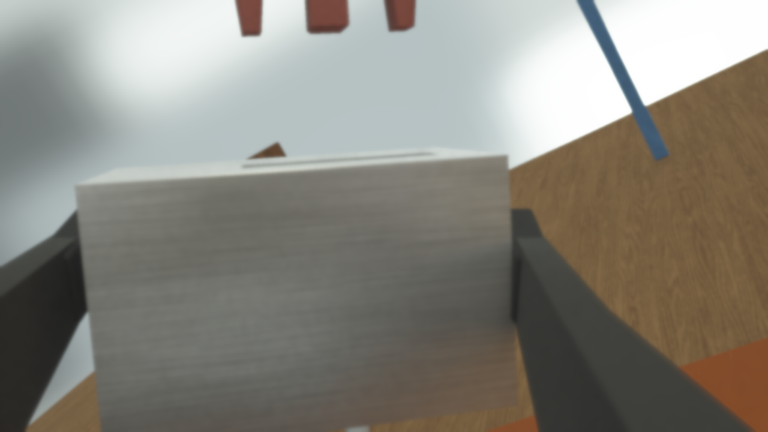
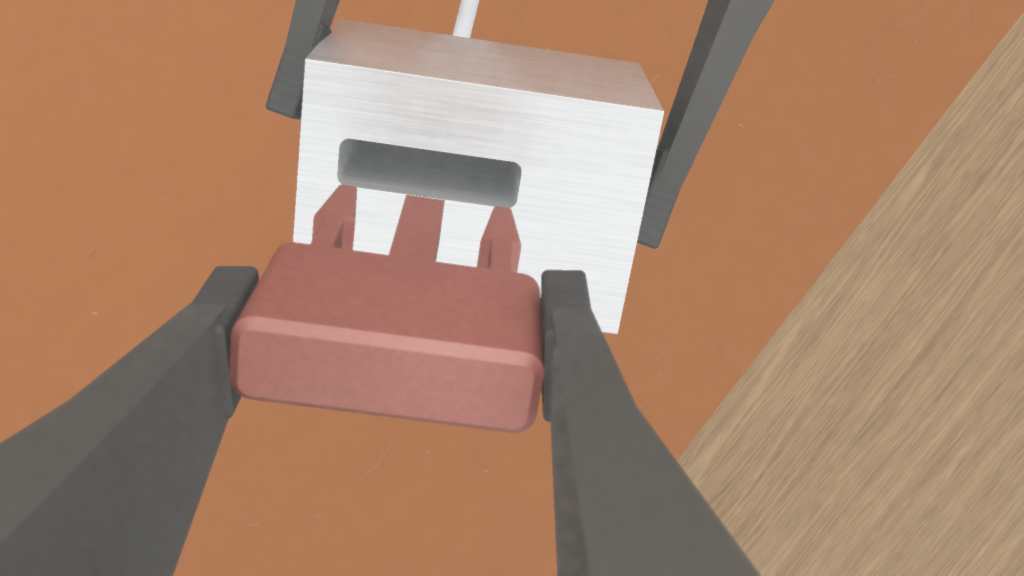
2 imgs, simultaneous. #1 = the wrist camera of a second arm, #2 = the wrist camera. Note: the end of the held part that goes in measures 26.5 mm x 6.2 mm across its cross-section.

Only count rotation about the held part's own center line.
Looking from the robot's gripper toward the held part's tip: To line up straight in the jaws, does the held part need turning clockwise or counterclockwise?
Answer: Counterclockwise
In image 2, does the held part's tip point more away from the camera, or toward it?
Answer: Away
